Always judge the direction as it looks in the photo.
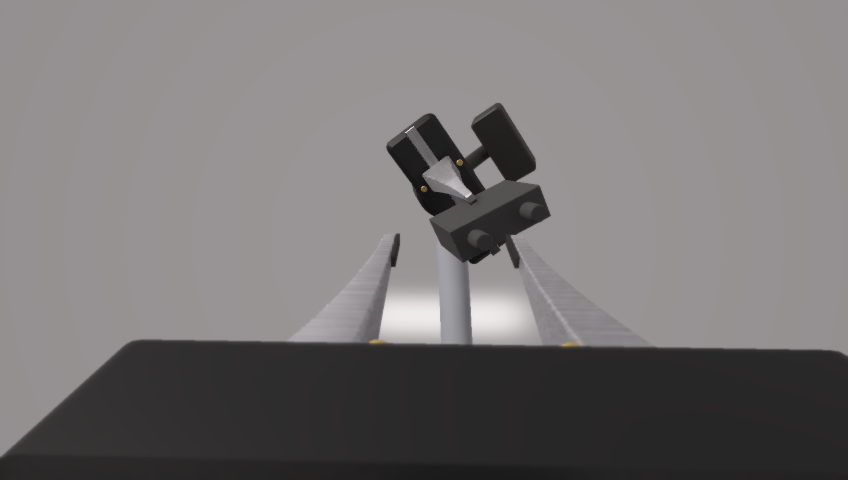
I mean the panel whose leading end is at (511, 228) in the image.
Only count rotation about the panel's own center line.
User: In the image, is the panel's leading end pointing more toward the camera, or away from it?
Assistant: toward

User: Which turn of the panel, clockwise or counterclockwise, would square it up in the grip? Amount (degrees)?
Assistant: 11 deg counterclockwise

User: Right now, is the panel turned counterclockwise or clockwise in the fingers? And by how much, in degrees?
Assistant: 11 deg clockwise
